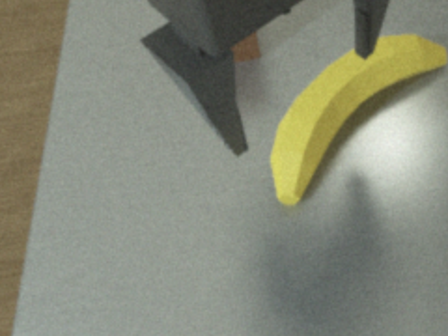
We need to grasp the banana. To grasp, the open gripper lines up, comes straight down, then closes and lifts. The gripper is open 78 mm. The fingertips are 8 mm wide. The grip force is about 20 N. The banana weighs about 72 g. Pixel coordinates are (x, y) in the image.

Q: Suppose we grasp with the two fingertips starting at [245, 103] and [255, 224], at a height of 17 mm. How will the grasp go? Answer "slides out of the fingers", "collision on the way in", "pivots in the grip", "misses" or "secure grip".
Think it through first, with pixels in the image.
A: Way in: clear.
Between the pads: nothing. They close 10 mm to the side of it.
Answer: misses
